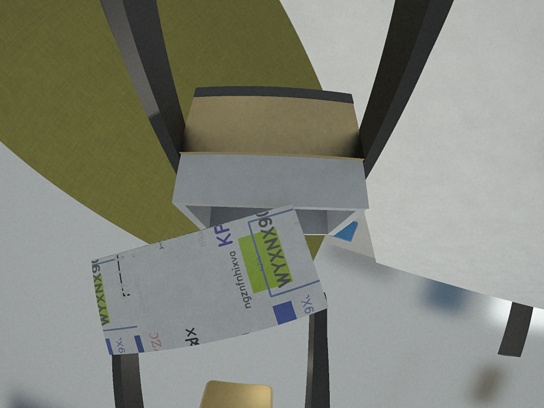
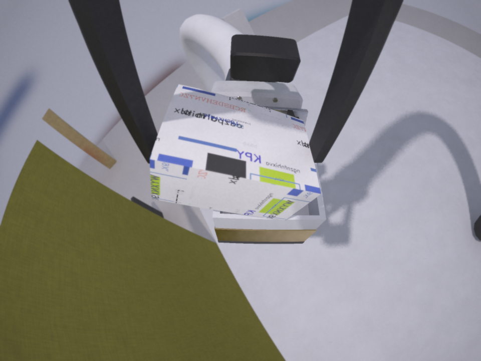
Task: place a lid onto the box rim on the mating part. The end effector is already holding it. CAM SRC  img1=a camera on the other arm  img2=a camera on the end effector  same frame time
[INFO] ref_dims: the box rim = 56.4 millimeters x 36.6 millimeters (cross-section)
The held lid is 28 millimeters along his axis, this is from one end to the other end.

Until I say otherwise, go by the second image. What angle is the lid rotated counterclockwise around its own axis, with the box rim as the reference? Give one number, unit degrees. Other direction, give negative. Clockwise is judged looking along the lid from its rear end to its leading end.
1

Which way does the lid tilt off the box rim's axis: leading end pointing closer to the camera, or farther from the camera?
closer

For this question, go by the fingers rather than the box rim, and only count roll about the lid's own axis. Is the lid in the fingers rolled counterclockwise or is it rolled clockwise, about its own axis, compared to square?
clockwise

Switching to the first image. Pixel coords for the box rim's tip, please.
(269, 223)

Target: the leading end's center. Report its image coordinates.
(200, 248)

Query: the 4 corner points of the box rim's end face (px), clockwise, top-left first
(171, 202), (369, 208), (334, 235), (202, 231)

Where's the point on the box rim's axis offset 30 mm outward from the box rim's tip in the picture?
(267, 311)

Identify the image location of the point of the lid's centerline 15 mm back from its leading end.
(211, 292)

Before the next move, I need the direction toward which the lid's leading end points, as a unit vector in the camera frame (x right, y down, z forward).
[-0.30, -0.90, 0.33]

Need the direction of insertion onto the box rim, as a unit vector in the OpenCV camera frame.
[0.02, -0.94, 0.33]

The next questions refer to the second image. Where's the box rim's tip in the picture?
(270, 186)

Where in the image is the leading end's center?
(225, 172)

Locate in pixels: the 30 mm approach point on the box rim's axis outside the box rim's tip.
(280, 148)

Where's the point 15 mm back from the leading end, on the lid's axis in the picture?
(234, 153)

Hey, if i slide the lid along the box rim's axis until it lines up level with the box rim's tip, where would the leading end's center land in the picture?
(225, 183)

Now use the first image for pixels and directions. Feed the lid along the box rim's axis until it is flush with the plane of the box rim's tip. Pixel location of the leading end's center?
(203, 219)

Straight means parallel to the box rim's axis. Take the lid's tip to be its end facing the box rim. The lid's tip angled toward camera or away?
away
